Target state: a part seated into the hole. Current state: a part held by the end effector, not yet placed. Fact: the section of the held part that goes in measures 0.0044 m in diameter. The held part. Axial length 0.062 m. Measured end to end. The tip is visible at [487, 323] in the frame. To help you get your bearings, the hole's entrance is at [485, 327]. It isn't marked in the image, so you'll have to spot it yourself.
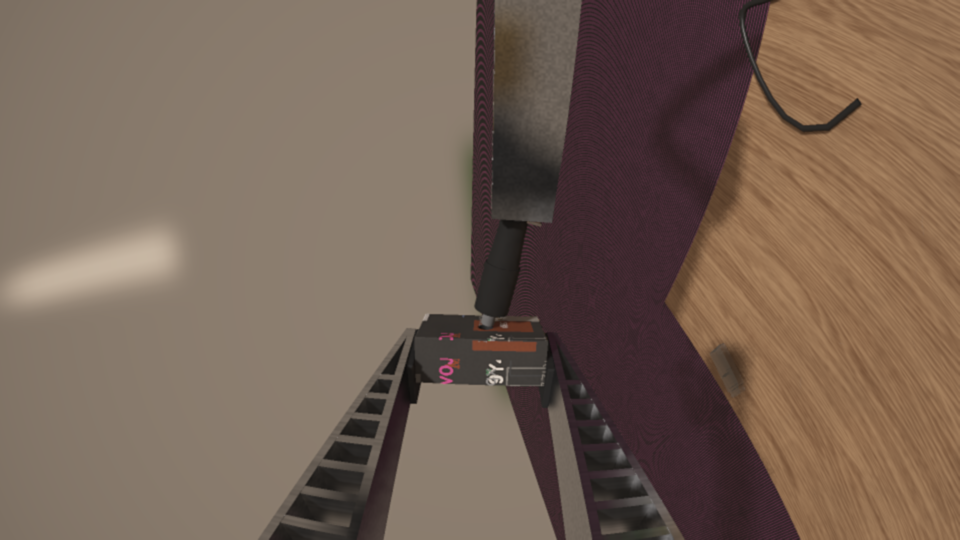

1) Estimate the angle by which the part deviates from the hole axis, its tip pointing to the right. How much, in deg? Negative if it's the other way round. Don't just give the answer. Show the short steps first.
Tip at [487, 323]
30 mm back along its center line: [509, 238]
If it were straight, that would be at [490, 233]
The difference has a component of 19.5 px to the right
At about 3.19 px/mm, that's 19.5 / 3.19 = 6.1 mm
Its back end leans asin(6.1 / 30) = 12° that way, so its tip points to the left
So: -12
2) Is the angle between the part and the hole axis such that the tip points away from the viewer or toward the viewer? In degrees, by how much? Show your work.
If it were straight, the part would be seen about 71° from end-on
It's seen about 65° from end-on
Its back end leans 71 - 65 = 6° toward the viewer, so its tip points away from the viewer
So: 6 degrees away
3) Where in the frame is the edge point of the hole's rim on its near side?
[485, 329]
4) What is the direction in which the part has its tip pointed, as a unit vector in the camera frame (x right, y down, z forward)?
[-0.23, 0.92, 0.32]
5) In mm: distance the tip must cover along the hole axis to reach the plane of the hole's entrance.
1.7 mm
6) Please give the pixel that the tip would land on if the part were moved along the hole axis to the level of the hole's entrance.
[487, 328]
